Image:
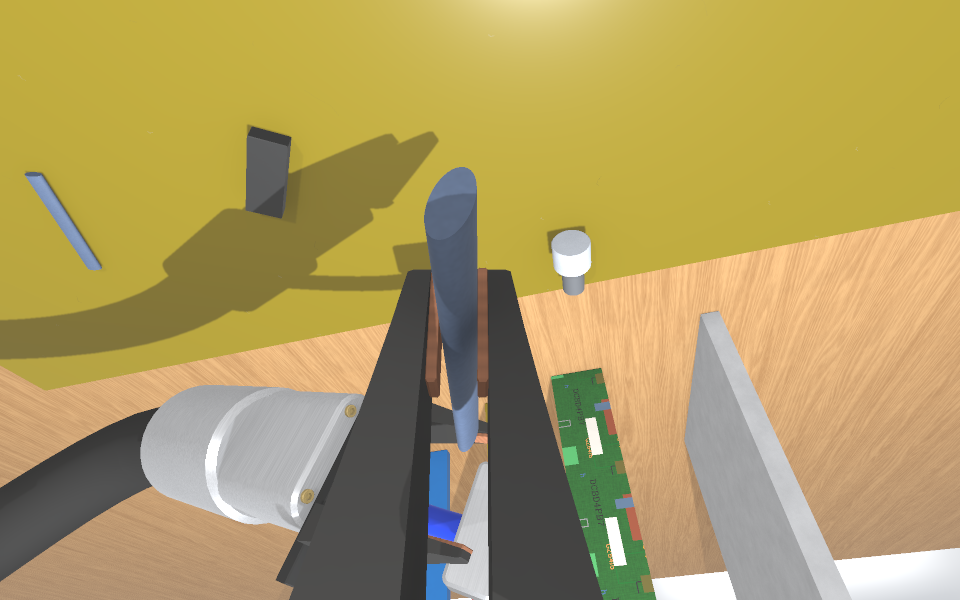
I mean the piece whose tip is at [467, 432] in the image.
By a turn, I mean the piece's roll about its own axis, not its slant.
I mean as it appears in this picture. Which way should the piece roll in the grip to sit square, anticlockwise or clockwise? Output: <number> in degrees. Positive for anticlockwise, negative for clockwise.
15
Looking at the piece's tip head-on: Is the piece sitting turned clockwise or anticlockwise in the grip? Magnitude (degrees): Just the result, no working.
15° anticlockwise
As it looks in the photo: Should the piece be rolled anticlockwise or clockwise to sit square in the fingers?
anticlockwise
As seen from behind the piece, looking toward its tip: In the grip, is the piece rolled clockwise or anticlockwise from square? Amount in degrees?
15° clockwise
